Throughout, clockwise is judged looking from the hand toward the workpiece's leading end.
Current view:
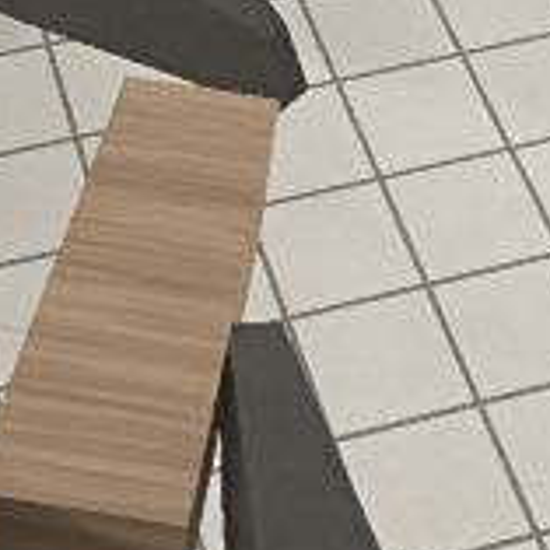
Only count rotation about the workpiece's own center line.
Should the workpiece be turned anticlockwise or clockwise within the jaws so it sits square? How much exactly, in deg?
5° anticlockwise

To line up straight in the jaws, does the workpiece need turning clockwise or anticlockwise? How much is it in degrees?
5° anticlockwise
